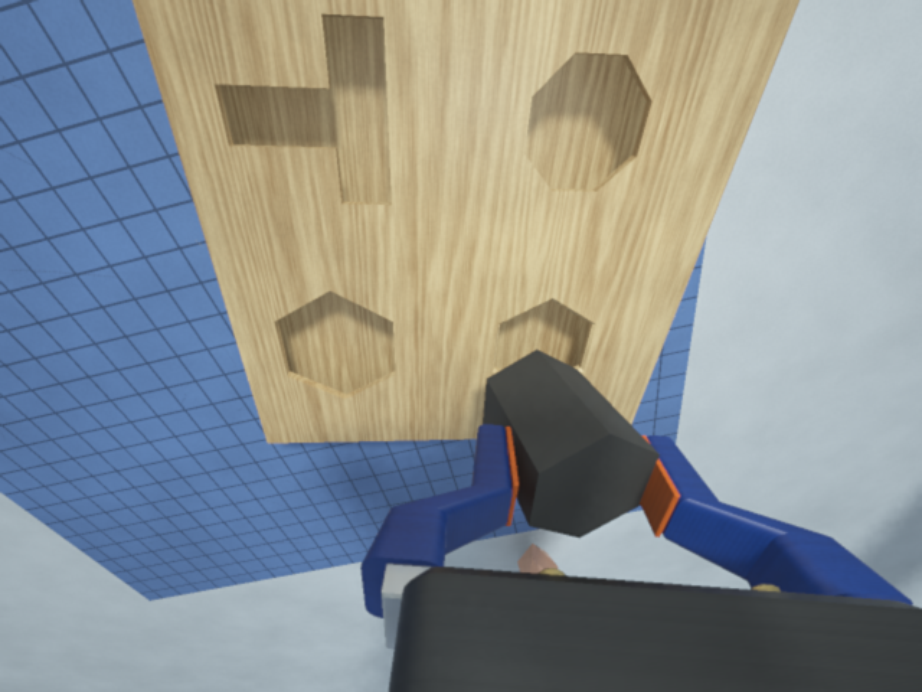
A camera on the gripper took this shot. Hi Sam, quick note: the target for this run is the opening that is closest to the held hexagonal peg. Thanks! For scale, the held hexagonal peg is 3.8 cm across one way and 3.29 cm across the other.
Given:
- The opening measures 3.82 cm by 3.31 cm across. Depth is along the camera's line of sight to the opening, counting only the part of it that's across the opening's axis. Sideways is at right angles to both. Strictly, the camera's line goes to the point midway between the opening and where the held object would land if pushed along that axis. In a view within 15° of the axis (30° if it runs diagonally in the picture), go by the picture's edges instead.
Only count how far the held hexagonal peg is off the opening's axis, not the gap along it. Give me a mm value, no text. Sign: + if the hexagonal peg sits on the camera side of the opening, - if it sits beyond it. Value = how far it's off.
-7.0
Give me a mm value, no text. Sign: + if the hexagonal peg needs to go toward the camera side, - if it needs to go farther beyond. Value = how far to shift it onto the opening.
7.0
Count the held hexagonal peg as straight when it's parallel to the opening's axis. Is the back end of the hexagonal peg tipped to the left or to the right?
right
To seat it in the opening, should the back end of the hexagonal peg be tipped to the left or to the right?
left
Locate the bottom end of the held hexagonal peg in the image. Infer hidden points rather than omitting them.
(529, 396)
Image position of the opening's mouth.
(542, 348)
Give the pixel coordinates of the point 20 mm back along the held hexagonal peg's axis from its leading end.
(555, 435)
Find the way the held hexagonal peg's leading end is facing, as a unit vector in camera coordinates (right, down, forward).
[-0.21, -0.47, 0.86]
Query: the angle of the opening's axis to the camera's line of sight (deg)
37
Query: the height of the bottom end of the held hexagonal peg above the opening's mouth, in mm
13.4
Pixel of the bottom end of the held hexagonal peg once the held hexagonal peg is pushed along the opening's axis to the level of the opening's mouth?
(520, 373)
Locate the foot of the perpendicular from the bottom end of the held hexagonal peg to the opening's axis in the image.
(553, 370)
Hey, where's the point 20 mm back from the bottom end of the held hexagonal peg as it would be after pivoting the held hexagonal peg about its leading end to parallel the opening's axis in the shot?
(545, 439)
